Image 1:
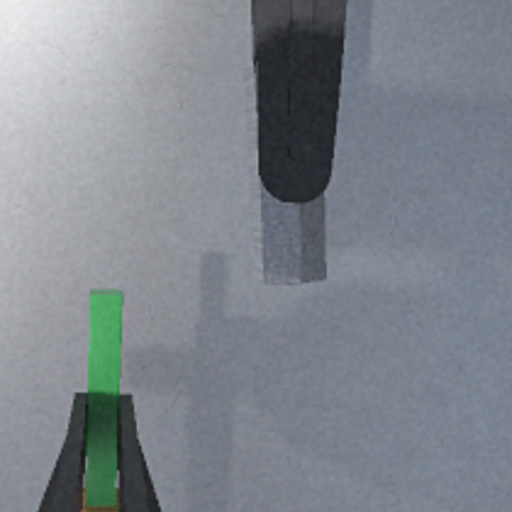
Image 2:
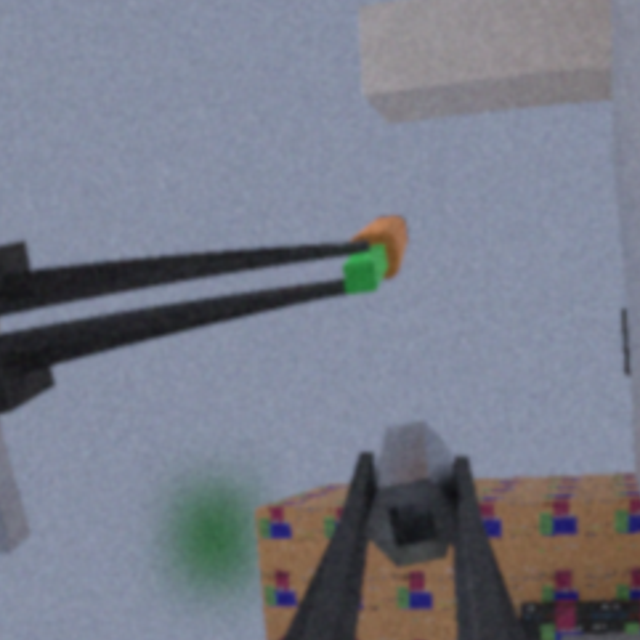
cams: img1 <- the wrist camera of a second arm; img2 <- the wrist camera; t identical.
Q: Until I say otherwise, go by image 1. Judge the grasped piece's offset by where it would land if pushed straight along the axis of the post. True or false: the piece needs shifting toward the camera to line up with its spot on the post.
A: True

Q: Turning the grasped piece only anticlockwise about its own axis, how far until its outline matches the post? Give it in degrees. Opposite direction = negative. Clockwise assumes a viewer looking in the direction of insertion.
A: -5

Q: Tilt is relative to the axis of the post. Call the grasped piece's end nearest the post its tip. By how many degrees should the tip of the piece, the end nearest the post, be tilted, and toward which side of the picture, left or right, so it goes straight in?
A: 5° to the left

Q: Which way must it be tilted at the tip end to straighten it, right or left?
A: left
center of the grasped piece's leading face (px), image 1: [288, 279]
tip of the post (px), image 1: [106, 292]
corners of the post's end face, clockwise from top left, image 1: [90, 288], [122, 289], [122, 295], [89, 294]
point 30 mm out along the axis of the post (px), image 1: [110, 136]
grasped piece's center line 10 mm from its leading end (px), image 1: [287, 231]
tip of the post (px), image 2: [359, 277]
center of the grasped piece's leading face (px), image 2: [412, 454]
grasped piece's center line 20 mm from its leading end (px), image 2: [412, 481]
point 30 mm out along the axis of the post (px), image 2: [345, 299]
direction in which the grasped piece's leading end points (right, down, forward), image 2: [0.02, -0.23, 0.97]
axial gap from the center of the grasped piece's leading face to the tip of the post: 2.8 mm
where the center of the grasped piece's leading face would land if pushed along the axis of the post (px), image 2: [412, 450]
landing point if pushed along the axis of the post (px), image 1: [287, 293]

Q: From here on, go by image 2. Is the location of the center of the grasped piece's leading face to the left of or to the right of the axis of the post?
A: right

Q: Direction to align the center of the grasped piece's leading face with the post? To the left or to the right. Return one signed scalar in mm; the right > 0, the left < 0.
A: -10.7
